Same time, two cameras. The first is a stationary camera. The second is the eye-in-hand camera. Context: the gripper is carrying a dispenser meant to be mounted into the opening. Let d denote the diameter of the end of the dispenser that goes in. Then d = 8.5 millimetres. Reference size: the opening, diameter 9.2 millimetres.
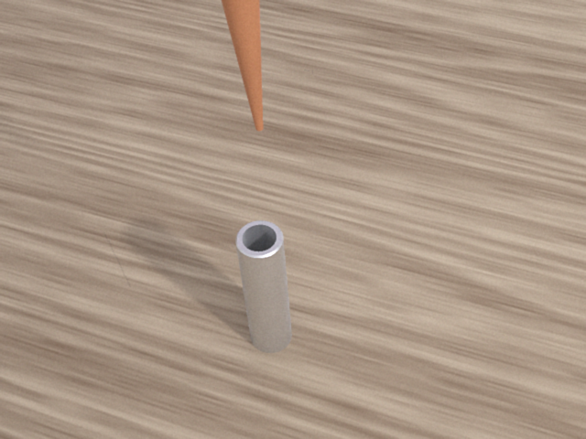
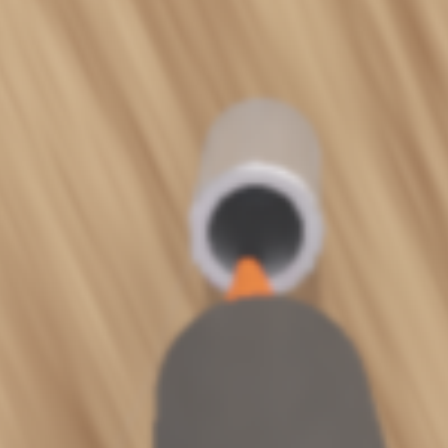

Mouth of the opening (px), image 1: (259, 238)
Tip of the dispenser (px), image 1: (259, 128)
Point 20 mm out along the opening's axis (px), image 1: (253, 187)
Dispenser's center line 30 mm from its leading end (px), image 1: (244, 23)
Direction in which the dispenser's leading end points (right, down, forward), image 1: [0.07, 0.62, 0.78]
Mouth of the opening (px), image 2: (255, 232)
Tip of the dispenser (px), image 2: (247, 269)
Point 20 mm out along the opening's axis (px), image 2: (252, 273)
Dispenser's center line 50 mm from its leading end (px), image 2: (264, 422)
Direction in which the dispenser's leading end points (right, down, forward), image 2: [-0.03, -0.17, 0.98]
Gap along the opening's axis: 44 mm
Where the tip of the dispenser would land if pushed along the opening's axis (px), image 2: (255, 182)
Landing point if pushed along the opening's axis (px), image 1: (272, 247)

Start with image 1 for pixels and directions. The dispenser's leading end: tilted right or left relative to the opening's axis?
Right

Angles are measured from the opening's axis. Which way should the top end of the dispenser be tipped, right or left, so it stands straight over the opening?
It should be tipped right.

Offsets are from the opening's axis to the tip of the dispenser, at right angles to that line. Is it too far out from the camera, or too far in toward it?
Too far in toward the camera, 4 mm.

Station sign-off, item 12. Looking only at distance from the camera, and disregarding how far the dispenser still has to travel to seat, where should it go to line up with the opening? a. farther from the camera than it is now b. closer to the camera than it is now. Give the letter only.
a

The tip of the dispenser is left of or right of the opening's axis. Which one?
Right

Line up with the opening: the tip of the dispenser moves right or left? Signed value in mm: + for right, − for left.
-3
